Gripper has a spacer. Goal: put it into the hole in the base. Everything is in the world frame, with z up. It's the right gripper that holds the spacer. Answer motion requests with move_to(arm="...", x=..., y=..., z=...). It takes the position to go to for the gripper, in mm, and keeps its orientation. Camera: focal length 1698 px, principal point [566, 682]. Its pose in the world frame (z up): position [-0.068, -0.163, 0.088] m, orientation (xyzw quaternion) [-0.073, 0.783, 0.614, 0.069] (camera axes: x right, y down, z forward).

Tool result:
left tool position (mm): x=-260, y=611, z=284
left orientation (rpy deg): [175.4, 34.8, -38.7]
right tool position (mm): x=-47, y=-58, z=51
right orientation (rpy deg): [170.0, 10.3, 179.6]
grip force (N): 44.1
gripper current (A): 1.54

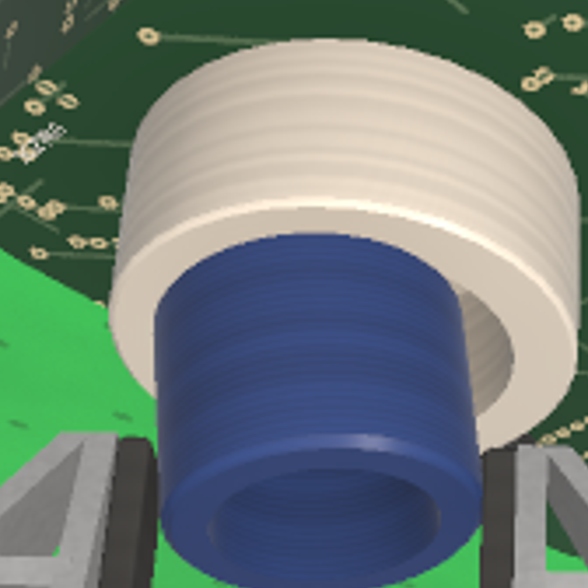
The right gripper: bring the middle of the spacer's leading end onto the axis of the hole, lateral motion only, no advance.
move_to(arm="right", x=-49, y=-52, z=52)
